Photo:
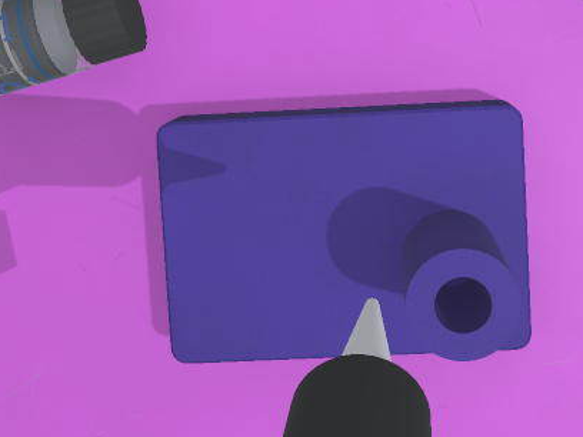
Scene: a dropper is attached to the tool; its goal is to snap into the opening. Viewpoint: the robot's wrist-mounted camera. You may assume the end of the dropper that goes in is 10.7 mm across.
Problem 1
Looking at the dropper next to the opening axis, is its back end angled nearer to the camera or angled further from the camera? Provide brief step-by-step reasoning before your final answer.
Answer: Tip at (372, 304)
30 mm back along its center line: (361, 407)
If it were straight, that would be at (369, 377)
The difference has a component of 29.1 px further from the camera
At about 7.51 px/mm, that's 29.1 / 7.51 = 3.9 mm
Its back end leans asin(3.9 / 30) = 7° that way, so its tip points nearer to the camera
Answer: Further
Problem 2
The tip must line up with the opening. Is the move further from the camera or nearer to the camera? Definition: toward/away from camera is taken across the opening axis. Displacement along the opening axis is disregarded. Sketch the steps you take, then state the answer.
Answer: Tip at (372, 304), opening at (463, 305)
Gap along the axis ≈ 31.3 mm
Pushed straight in, it lands at (374, 253)
Its miss has a component of 62.0 px nearer to the camera
Scale that way ≈ 5.01 px/mm
Offset = 62.0 / 5.01 = 12.4 mm
Answer: Further
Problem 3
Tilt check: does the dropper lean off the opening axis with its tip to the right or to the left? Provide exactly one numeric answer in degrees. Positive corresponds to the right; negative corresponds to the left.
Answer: 3
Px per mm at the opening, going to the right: 5.1
